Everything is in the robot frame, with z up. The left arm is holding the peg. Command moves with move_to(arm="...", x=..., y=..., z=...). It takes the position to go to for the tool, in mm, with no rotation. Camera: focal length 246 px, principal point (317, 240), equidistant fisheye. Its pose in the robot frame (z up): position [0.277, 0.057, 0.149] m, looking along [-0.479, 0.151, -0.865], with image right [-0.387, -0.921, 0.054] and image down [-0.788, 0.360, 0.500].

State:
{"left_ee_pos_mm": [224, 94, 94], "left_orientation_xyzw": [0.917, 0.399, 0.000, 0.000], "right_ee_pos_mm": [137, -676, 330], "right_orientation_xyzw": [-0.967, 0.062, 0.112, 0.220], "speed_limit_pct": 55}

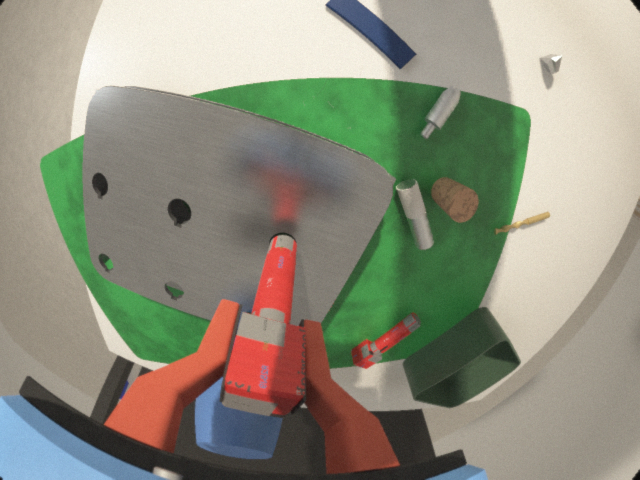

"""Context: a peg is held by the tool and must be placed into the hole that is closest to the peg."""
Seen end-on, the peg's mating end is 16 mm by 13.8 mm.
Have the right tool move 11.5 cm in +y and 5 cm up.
move_to(arm="right", x=137, y=-561, z=380)

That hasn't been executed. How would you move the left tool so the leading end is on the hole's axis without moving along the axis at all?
move_to(arm="left", x=220, y=97, z=94)

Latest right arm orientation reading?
[-0.967, 0.062, 0.112, 0.220]
